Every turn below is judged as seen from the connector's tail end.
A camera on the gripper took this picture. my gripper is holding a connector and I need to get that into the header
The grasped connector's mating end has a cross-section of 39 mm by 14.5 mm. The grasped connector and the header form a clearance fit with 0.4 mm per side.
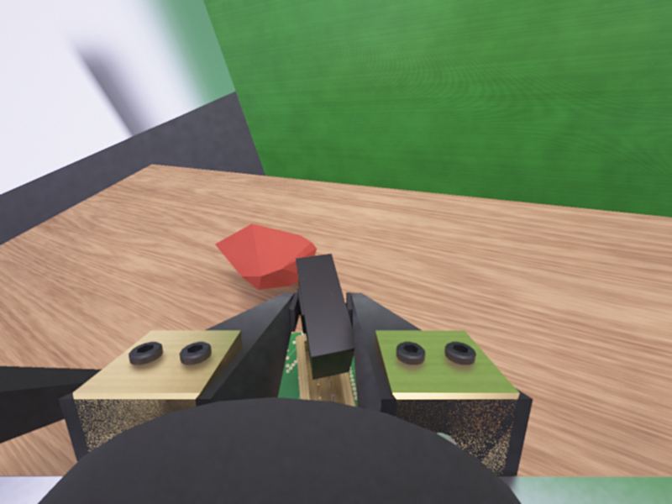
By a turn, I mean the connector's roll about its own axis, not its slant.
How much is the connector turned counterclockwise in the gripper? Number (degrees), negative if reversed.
12
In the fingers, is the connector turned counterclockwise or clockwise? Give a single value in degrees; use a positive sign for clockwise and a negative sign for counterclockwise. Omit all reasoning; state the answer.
-12
